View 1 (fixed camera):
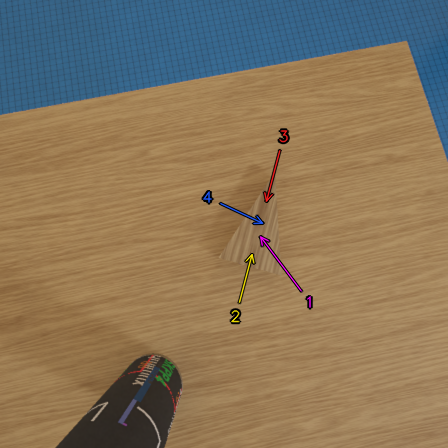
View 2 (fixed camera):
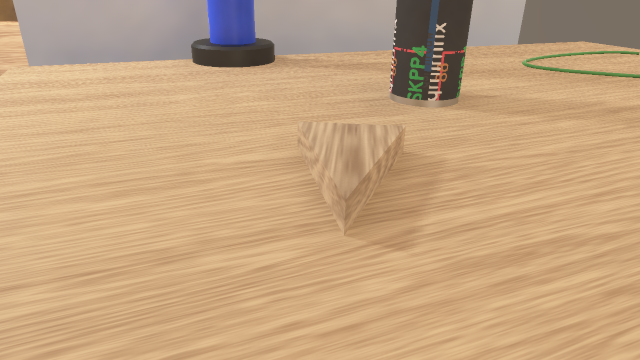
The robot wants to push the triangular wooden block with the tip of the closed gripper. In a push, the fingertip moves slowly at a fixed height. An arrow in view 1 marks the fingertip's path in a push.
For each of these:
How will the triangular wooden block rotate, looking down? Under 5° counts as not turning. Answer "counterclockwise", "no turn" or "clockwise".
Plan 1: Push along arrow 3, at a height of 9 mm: no turn
